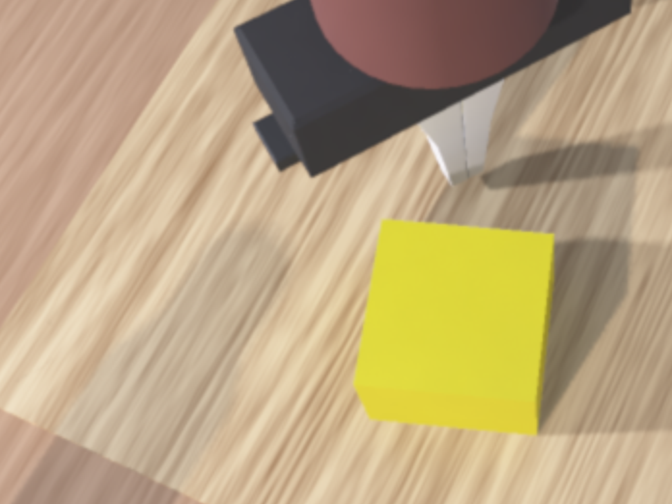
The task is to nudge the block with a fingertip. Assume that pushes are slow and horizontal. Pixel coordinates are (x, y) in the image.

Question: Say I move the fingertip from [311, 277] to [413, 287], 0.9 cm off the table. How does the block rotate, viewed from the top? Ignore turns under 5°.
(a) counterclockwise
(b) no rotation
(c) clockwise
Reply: c
